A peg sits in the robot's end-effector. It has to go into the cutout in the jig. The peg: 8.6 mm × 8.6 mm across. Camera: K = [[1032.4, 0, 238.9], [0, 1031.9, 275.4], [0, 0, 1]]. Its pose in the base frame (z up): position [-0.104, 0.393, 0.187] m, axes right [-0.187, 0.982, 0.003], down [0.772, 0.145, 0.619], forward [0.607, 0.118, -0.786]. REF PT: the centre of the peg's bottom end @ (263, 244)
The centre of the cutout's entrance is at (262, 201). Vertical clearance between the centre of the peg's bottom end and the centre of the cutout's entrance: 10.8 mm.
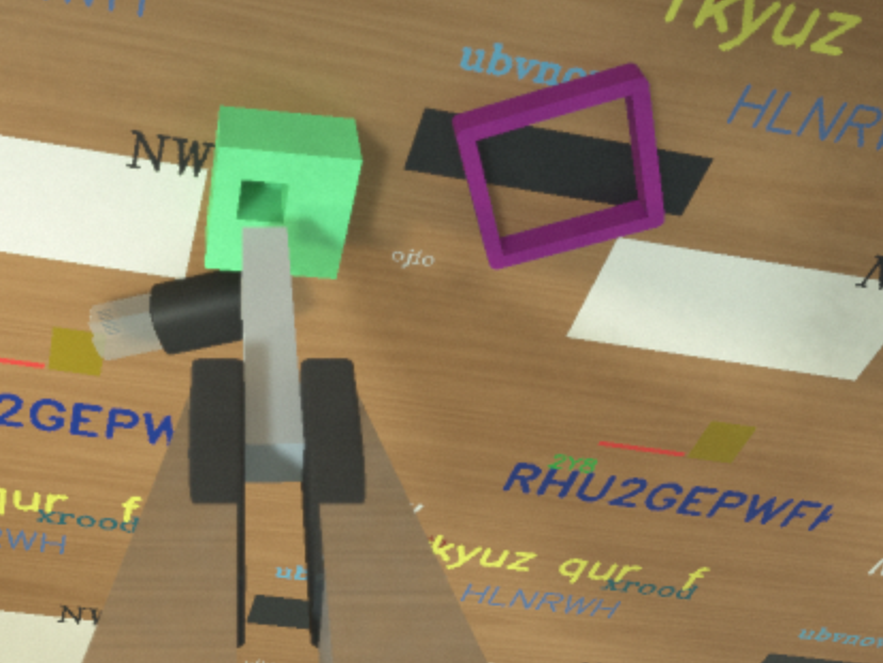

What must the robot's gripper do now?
Twist the peg 6 deg clockwise, as seen from its rear end. Move the peg 2.7 mm towards the camera. Then slide it straight in.

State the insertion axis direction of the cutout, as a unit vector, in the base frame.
[0.00, 0.00, -1.00]

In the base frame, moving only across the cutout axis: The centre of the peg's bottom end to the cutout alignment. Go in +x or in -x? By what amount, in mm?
2.6 mm -x

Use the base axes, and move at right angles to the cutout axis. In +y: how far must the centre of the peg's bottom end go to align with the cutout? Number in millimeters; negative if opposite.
-0.6

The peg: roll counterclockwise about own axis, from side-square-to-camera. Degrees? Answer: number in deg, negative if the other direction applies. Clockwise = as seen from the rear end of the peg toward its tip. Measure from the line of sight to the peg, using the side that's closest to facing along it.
-3

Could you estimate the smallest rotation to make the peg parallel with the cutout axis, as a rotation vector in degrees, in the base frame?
[0, 0, 0]

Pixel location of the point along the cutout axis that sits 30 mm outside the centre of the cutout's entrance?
(266, 297)

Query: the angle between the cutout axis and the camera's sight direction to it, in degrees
34

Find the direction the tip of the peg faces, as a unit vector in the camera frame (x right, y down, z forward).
[-0.01, -0.62, 0.79]

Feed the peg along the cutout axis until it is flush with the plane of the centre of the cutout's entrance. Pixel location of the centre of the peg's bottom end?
(262, 212)

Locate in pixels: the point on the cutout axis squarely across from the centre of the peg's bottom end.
(263, 233)

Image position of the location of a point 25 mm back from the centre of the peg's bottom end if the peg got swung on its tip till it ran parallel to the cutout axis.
(267, 330)
